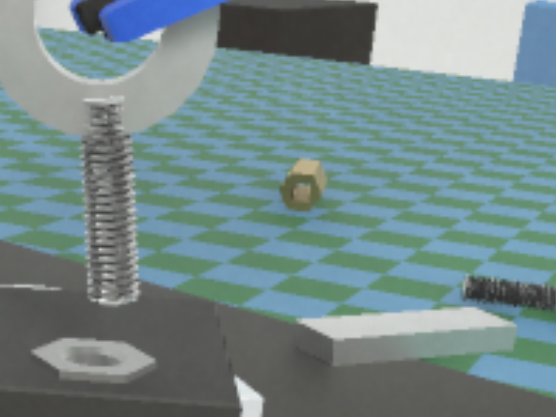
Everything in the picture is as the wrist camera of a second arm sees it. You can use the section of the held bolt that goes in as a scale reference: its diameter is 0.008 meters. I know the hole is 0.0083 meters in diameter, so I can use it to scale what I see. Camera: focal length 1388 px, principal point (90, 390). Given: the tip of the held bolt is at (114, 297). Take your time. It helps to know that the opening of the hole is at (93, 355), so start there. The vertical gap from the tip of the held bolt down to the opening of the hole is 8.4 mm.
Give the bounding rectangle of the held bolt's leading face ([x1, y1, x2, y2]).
[89, 290, 139, 305]
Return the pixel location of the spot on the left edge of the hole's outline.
(66, 353)
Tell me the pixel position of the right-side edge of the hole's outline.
(121, 358)
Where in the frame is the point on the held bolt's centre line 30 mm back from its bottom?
(104, 99)
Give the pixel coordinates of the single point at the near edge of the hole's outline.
(93, 364)
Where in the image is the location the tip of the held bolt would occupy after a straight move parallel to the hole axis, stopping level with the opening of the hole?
(109, 350)
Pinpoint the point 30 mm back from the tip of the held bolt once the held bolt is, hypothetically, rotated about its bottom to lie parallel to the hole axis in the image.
(130, 98)
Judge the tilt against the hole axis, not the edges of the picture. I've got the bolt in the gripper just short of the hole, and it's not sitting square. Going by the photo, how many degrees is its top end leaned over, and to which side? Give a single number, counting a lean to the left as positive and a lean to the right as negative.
7°
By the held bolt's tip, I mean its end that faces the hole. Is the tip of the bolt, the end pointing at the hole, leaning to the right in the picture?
Yes
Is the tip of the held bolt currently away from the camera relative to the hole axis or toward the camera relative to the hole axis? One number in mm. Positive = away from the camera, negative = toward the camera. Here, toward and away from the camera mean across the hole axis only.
3.4
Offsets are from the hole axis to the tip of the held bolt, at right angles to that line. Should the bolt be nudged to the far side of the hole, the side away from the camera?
No
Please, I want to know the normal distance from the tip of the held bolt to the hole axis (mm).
4.1 mm
